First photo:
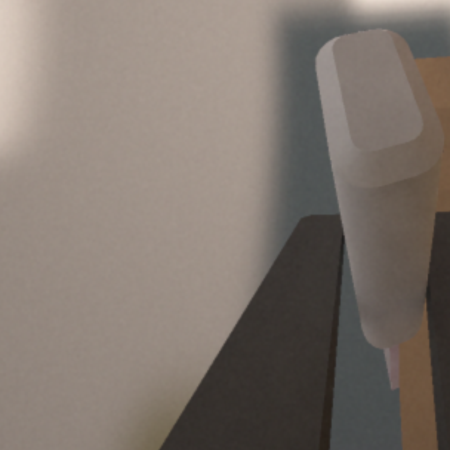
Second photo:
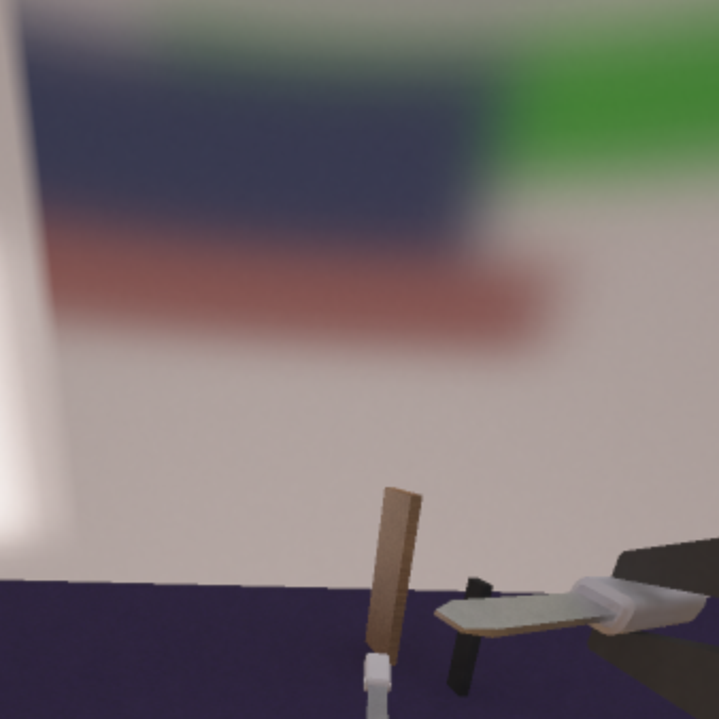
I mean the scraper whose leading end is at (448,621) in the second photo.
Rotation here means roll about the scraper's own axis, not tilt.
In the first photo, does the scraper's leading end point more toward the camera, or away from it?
Away

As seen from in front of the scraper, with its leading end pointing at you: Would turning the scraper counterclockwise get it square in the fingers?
Yes
